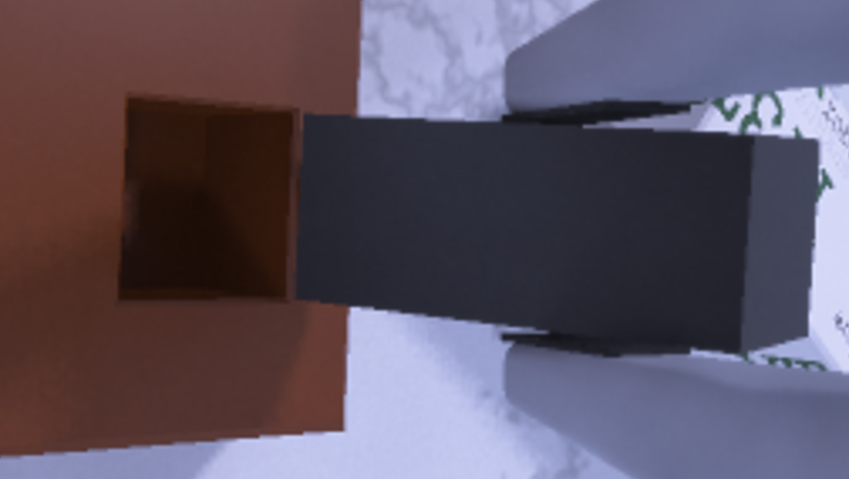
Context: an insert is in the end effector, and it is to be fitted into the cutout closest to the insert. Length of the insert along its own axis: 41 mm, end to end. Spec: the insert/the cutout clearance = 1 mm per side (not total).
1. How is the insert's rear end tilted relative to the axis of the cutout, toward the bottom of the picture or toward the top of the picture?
down
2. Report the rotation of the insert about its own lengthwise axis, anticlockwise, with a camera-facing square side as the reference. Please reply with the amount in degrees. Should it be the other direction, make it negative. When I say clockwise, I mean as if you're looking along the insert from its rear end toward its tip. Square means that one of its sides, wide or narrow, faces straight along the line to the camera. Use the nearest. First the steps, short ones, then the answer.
Across its tip, its midline runs from (346, 293) to (355, 117)
Square to the camera, that would run from (344, 294) to (358, 117)
So it's rolled about 3° anticlockwise
Final answer: 3
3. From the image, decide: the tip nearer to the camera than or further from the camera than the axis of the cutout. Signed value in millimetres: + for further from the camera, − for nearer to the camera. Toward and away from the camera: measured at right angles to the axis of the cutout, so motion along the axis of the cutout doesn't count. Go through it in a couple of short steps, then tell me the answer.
Tip at (351, 205), cutout at (212, 202)
Gap along the axis ≈ 11.0 mm
Pushed straight in, it lands at (283, 202)
Its miss has a component of 70.6 px further from the camera
Scale that way ≈ 8.63 px/mm
Offset = 70.6 / 8.63 = 8.2 mm
Final answer: 8.2
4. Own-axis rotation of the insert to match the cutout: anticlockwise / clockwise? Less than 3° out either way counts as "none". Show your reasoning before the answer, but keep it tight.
Across its tip, its midline runs from (346, 293) to (355, 117)
Matched to the cutout, that would run from (345, 294) to (357, 117)
So it's rolled about 2° anticlockwise
Final answer: none
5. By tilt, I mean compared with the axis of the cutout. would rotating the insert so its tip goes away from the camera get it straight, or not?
yes
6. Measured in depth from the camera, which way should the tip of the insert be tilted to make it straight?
Away from the camera
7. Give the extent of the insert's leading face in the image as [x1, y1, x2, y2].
[294, 113, 403, 299]
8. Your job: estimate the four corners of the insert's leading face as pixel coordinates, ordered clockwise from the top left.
(303, 113), (403, 120), (394, 288), (294, 299)
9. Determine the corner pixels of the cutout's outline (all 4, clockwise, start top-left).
(130, 97), (296, 112), (288, 299), (121, 300)
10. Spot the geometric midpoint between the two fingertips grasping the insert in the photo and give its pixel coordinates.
(538, 228)
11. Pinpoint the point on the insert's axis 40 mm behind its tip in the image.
(768, 240)
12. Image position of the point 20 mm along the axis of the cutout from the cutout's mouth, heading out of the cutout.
(339, 208)
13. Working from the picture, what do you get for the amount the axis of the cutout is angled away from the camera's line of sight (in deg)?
32°
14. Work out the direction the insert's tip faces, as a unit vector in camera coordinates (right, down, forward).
[-0.85, -0.08, 0.53]
